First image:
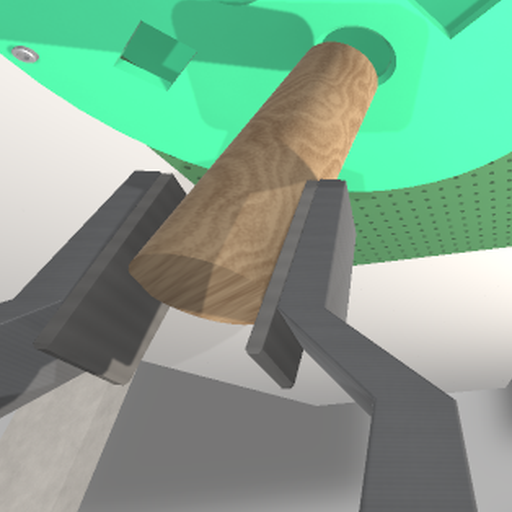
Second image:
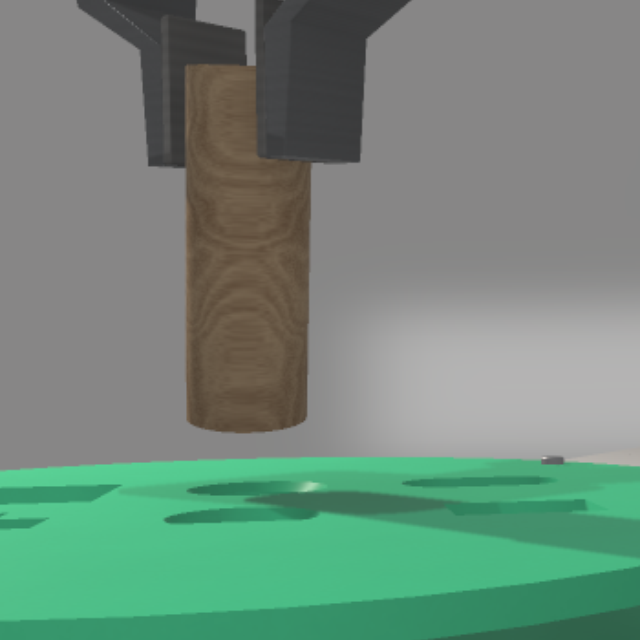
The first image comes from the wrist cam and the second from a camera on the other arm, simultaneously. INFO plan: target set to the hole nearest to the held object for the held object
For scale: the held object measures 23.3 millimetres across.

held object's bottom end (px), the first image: (340, 76)
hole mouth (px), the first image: (355, 59)
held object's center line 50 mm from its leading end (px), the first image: (258, 208)
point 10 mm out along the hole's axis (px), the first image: (352, 79)
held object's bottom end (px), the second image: (247, 416)
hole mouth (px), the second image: (257, 487)
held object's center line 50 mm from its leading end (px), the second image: (249, 161)
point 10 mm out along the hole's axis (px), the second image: (257, 438)
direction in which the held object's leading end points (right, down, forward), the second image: [-0.04, 0.99, 0.16]
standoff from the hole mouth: 14.6 mm
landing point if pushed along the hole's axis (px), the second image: (247, 491)
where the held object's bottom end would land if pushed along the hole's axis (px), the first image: (345, 47)
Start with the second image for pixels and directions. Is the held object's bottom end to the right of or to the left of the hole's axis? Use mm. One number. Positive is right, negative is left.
-2.1
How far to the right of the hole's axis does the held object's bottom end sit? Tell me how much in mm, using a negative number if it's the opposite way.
-2.1
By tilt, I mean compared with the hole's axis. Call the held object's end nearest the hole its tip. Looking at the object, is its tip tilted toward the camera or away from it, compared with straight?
away
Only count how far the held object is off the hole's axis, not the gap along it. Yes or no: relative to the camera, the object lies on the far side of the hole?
No
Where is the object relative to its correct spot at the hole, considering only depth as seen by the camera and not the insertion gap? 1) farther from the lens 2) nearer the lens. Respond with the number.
2
